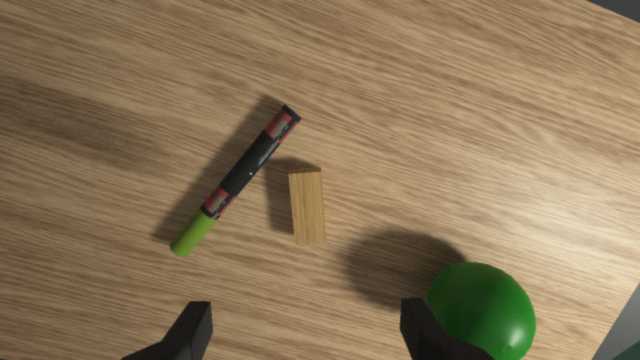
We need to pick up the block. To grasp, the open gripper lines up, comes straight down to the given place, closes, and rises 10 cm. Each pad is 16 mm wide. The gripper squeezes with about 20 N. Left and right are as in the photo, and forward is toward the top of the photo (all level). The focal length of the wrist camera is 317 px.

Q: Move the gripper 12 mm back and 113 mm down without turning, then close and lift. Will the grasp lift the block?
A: Yes.

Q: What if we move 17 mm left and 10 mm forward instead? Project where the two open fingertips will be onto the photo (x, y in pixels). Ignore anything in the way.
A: [170, 298] and [363, 295]

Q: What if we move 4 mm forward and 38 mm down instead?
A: [231, 265] and [381, 263]

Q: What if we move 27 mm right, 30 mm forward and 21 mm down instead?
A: [274, 235] and [444, 233]

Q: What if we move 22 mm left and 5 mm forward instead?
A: [160, 307] and [353, 304]

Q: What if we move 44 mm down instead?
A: [234, 267] and [379, 265]

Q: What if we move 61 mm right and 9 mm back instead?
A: [348, 330] and [527, 326]
